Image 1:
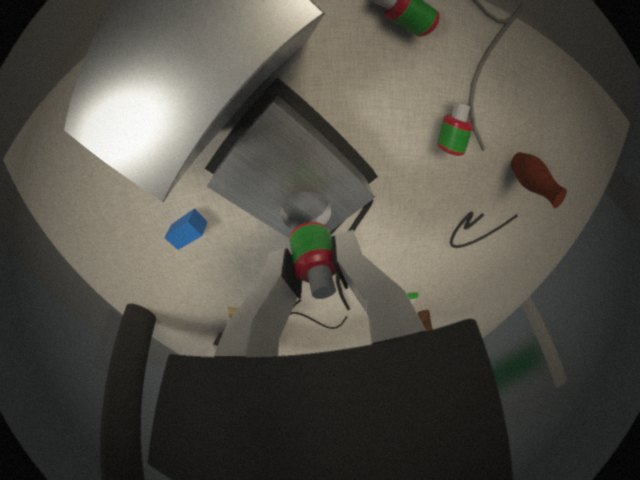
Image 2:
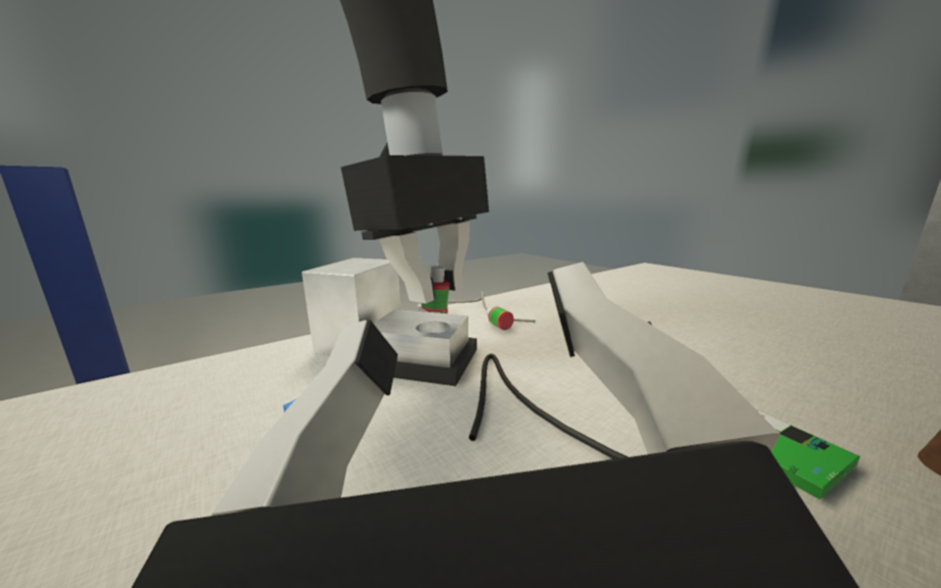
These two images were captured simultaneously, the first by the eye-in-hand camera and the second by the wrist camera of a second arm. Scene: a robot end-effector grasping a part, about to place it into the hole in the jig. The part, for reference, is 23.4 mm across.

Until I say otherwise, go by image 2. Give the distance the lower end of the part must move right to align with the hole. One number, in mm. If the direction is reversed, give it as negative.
-1

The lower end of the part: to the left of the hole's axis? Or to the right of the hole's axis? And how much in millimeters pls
right, 1 mm

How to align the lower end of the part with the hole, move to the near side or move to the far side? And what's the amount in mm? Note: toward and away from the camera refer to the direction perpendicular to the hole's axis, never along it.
far side, 2 mm

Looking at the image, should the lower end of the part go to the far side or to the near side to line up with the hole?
far side

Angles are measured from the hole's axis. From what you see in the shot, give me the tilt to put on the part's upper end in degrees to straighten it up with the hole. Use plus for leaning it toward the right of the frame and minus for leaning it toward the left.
-6.8°

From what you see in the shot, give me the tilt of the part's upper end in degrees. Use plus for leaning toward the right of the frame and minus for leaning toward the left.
6.8°

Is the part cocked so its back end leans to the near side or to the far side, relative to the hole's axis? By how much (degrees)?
far side, 0.2°
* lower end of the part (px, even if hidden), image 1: (309, 234)
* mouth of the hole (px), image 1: (306, 213)
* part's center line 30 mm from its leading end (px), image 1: (320, 278)
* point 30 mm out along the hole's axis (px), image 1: (309, 248)
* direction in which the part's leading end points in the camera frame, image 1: [-0.21, -0.72, 0.66]
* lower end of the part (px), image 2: (434, 309)
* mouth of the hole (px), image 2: (433, 327)
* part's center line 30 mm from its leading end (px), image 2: (436, 276)
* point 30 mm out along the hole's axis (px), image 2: (431, 295)
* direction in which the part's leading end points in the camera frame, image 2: [-0.11, 0.96, 0.25]
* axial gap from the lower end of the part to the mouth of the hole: 18 mm
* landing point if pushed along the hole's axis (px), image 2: (434, 327)
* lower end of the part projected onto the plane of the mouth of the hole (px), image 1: (307, 215)
